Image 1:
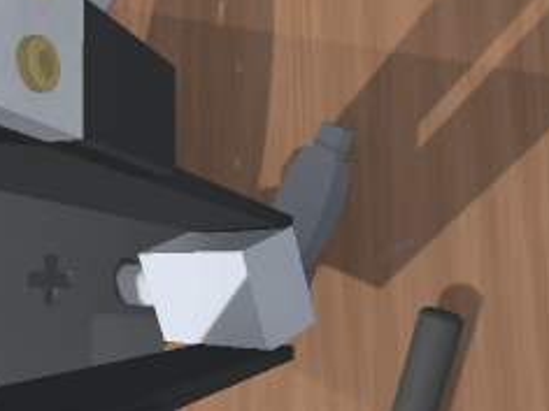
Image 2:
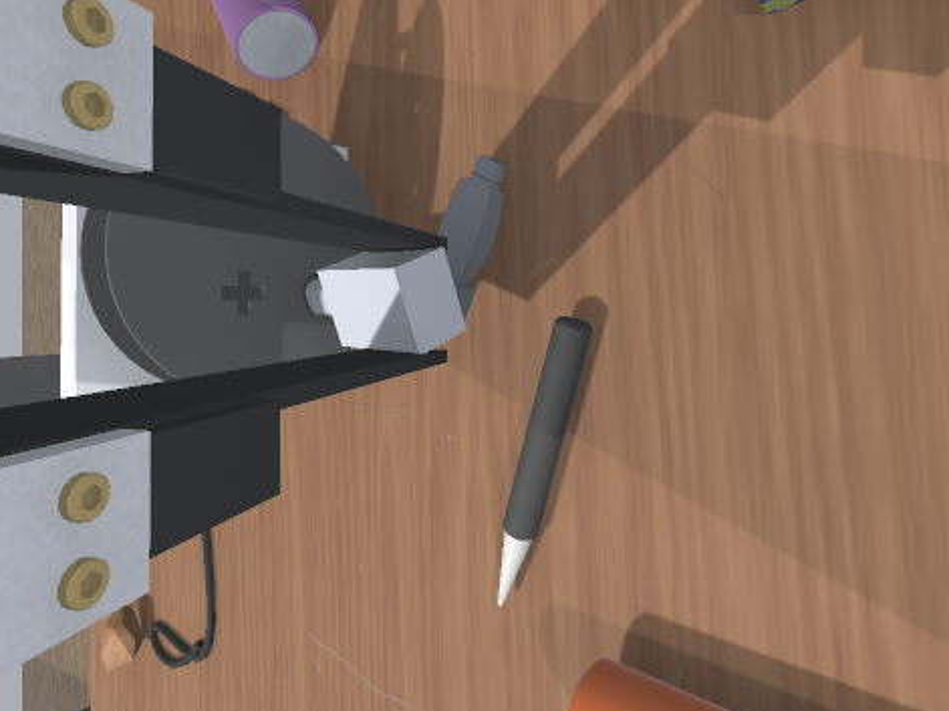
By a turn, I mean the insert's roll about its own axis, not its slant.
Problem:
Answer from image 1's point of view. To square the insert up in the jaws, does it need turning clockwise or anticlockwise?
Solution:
Clockwise
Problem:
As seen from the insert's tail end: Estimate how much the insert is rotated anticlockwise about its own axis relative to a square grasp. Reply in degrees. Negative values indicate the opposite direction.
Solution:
21
